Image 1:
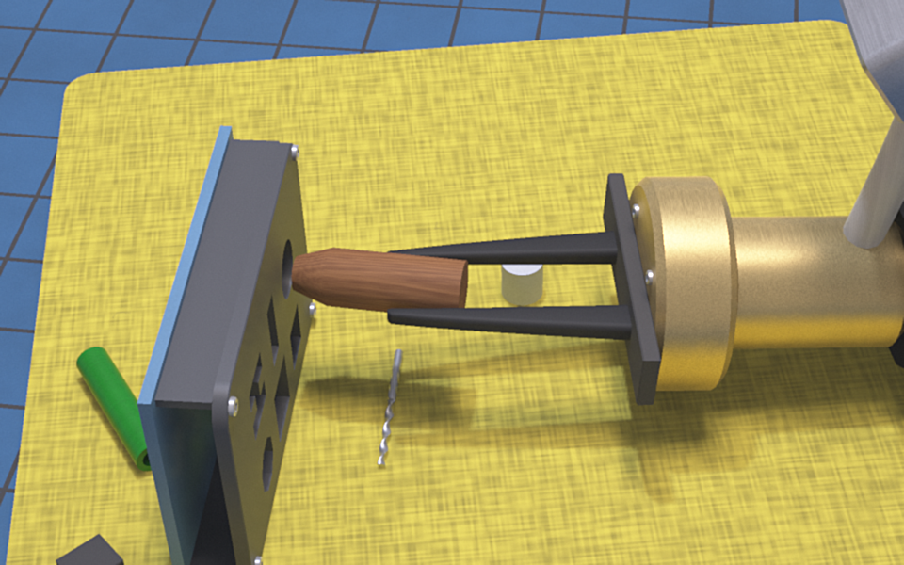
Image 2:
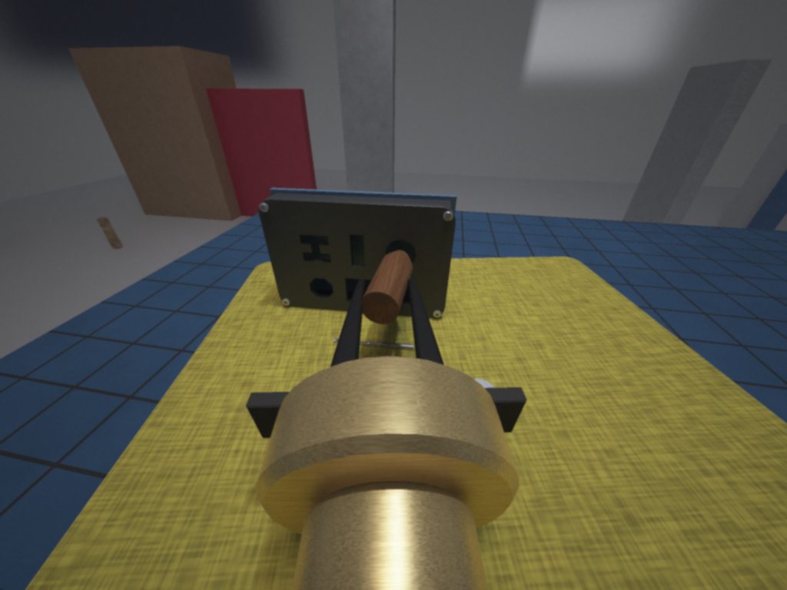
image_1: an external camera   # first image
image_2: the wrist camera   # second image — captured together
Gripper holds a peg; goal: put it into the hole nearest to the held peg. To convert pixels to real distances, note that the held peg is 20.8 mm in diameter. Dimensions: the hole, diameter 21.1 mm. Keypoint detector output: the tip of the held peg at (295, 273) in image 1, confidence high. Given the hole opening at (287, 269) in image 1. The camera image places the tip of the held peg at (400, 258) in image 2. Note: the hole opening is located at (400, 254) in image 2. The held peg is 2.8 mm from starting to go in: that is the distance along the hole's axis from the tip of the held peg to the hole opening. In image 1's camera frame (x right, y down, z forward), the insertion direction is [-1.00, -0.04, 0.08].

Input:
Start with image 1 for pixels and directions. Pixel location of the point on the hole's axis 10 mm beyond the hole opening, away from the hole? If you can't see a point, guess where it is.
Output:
(315, 270)
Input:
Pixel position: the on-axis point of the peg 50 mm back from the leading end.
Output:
(436, 287)
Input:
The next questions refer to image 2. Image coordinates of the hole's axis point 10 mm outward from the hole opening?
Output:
(399, 260)
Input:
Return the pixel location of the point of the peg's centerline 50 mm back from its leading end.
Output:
(383, 298)
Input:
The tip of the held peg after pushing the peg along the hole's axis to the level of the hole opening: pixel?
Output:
(400, 256)
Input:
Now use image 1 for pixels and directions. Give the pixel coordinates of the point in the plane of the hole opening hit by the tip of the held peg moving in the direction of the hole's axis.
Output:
(287, 272)
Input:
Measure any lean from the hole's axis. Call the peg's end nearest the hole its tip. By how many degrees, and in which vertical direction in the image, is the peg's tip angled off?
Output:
3.4° up
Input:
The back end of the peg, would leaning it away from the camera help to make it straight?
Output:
Yes
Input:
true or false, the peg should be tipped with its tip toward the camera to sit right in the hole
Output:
true
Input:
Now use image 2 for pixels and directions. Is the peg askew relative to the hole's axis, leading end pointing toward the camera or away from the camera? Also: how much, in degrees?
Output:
toward, 1.3 degrees
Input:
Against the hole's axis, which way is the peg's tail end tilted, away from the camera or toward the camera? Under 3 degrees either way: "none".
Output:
none
